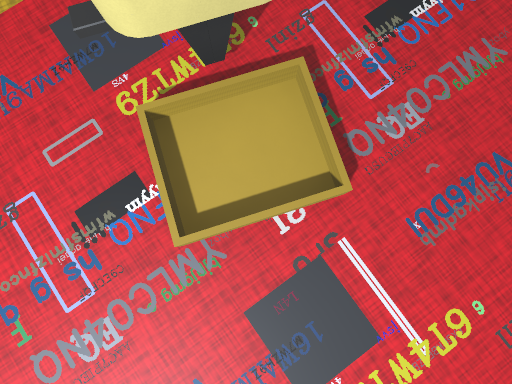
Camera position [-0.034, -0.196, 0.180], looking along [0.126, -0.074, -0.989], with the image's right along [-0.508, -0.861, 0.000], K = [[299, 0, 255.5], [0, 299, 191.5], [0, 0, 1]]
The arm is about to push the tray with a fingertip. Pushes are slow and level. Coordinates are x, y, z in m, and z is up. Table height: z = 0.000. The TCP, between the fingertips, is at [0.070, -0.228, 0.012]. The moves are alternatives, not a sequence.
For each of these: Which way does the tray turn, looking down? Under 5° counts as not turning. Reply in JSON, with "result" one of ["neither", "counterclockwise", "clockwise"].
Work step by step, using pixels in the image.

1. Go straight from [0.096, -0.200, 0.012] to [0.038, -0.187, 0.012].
Center of mass: [242, 153]
Path: [153, 48] to [179, 137]
Looking along the push, its line passes 0.033 m right of the center of mass.
Pushing on the right turns it counterclockwise.
Answer: {"result": "counterclockwise"}

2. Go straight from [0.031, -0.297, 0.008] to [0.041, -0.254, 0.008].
Center of mass: [242, 153]
Path: [342, 61] to [275, 81]
Looking along the push, its line passes 0.037 m right of the center of mass.
Pushing on the right turns it counterclockwise.
Answer: {"result": "counterclockwise"}
